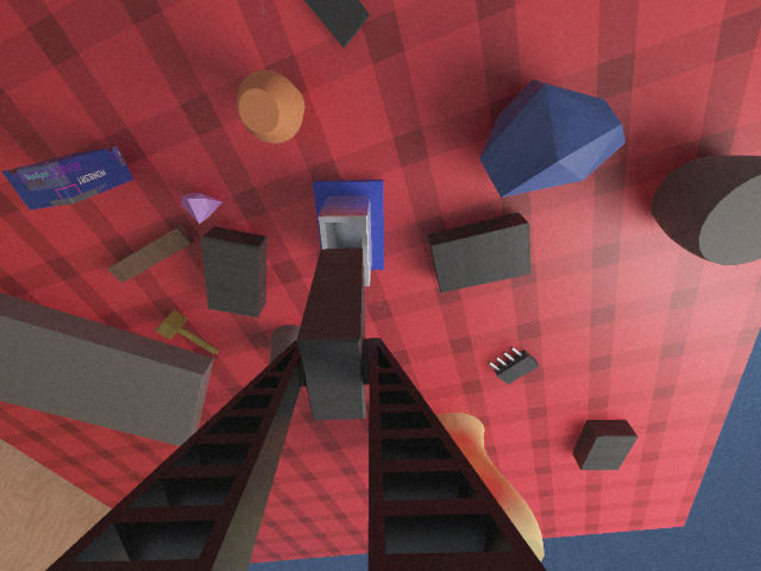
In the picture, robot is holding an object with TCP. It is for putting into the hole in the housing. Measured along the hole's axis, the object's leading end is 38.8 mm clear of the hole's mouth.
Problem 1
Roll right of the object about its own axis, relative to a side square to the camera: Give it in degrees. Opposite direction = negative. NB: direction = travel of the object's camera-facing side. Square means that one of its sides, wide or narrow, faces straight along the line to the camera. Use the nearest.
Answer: -9
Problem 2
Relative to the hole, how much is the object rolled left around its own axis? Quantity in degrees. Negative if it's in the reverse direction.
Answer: 0
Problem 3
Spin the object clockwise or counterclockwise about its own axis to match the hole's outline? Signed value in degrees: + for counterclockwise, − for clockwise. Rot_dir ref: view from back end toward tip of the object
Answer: 0
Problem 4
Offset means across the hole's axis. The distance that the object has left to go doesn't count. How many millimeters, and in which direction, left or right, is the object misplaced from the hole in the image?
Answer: 3.0 mm, right
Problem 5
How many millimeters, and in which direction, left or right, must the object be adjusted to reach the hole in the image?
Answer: 3.0 mm, left
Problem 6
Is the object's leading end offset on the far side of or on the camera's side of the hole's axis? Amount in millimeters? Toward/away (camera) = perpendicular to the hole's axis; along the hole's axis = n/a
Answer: Camera's side, 4.8 mm
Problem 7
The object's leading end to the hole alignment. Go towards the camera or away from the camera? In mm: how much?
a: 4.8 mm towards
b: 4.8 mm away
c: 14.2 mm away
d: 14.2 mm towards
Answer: b
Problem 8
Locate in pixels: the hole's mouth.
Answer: (345, 253)
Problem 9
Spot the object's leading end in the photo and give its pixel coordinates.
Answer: (344, 283)
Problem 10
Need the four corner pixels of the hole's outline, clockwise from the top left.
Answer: (324, 222), (361, 221), (363, 281), (331, 282)
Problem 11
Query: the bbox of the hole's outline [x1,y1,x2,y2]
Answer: [324, 221, 363, 282]
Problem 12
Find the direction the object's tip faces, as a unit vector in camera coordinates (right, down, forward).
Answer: [-0.01, -0.54, 0.84]
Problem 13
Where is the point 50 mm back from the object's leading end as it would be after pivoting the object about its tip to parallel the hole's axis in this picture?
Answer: (330, 357)
